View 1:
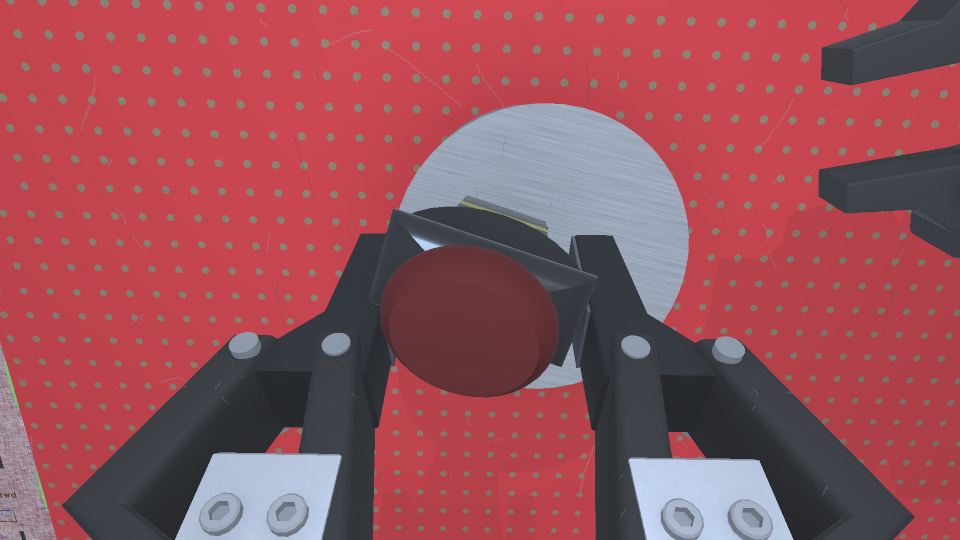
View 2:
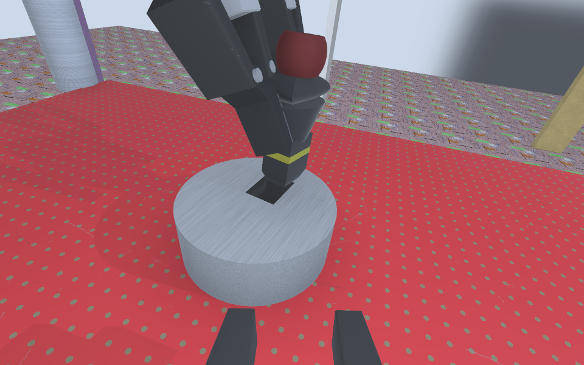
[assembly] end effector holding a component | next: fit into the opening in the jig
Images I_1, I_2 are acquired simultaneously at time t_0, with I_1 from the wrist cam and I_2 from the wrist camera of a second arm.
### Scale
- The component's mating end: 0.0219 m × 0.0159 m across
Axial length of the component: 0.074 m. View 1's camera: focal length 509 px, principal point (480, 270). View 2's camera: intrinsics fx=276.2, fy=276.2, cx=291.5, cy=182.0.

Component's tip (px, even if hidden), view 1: (498, 231)
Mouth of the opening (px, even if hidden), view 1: (499, 248)
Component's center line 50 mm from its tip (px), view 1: (480, 286)
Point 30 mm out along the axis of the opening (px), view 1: (504, 280)
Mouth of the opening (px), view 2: (270, 187)
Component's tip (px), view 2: (283, 178)
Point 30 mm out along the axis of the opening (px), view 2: (273, 142)
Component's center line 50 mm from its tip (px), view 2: (296, 89)
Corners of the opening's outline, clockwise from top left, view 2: (245, 192), (268, 172), (294, 182), (273, 204)
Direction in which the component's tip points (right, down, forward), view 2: [-0.14, 0.86, 0.50]
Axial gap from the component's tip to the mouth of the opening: 7.9 mm
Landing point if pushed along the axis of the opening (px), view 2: (282, 189)
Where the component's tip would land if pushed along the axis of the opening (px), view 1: (497, 225)

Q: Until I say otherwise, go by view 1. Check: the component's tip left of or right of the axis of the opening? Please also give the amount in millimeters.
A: Left, 0.7 mm

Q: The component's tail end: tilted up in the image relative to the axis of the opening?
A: Yes

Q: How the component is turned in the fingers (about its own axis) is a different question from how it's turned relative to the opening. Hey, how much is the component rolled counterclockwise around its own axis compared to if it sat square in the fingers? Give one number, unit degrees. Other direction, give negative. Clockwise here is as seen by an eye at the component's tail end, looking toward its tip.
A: -17

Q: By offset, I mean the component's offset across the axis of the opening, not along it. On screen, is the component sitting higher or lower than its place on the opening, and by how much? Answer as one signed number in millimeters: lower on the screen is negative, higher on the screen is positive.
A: +6.9 mm

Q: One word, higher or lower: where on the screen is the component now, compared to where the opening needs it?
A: higher

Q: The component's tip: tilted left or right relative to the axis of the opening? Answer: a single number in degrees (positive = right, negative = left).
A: +6

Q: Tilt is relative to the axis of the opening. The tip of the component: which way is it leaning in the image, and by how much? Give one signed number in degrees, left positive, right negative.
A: -6°

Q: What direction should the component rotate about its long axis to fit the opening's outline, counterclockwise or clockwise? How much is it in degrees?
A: Counterclockwise, 4°

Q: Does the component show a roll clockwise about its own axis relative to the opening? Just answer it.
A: Yes
